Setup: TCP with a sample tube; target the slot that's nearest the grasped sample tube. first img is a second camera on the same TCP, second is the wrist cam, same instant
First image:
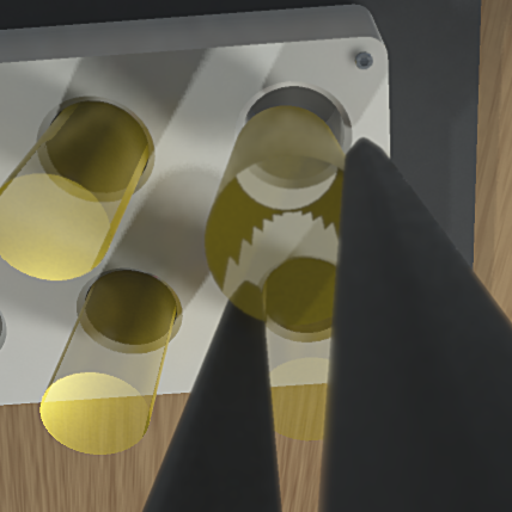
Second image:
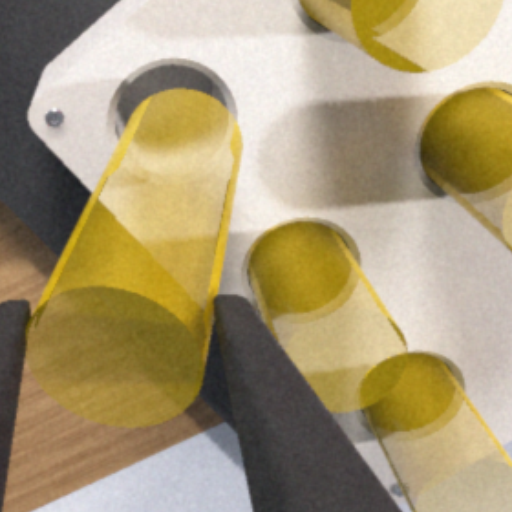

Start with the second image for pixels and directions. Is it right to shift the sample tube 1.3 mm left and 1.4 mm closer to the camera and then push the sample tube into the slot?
Not yet. Tilt the sample tube's tail end 14° right and 4° closer to the camera, pivoting on its tip. Then make that move, and push it straight in.
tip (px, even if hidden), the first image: (285, 157)
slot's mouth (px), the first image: (293, 137)
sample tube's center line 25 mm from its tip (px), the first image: (287, 179)
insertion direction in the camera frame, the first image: [-0.02, -0.40, 0.91]
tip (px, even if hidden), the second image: (183, 142)
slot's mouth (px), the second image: (172, 123)
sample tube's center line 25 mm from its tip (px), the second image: (163, 203)
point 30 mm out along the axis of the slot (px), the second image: (184, 172)
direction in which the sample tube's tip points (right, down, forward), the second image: [0.20, -0.51, 0.83]
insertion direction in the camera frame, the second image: [-0.02, -0.40, 0.91]
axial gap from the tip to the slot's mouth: 9.9 mm
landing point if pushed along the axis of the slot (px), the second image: (179, 128)
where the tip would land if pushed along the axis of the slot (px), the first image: (286, 139)

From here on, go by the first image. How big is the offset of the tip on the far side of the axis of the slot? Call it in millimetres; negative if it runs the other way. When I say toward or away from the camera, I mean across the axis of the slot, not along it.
+0.8

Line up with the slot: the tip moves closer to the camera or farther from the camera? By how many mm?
0.8 mm closer

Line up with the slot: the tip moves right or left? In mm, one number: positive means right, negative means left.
+1.8

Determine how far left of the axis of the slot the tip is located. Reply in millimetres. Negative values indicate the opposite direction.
+1.8
